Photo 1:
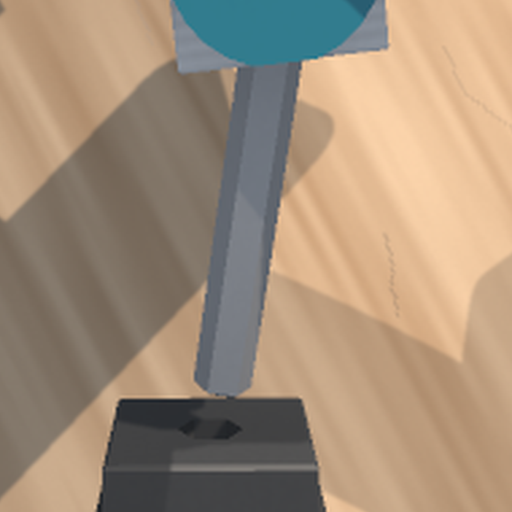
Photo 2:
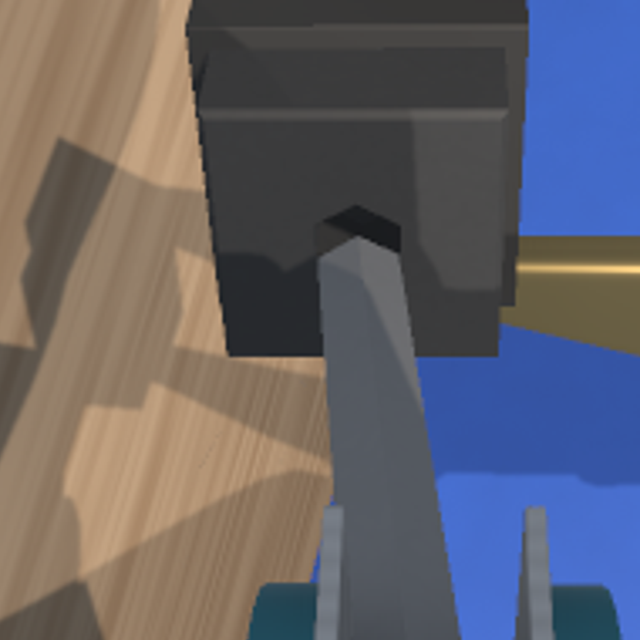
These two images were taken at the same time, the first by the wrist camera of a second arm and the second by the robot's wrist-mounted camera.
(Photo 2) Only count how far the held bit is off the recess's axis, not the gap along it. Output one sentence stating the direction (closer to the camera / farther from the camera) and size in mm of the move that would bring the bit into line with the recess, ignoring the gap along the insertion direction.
Move it 1 mm farther from the camera.
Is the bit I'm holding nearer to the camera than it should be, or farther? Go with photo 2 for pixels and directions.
It's nearer than it should be.
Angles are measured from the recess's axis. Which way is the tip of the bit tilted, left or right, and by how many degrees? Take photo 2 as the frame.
Left, 5 degrees
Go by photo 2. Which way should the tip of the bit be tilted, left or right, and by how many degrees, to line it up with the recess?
Right, 5 degrees
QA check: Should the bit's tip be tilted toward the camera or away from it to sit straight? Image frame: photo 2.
The tip should be tilted 8° toward the camera.
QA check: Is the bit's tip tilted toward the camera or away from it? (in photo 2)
The tip is tilted 8° away from the camera.
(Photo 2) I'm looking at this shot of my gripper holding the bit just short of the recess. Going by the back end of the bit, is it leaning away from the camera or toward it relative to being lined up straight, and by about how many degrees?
Toward the camera, 8°
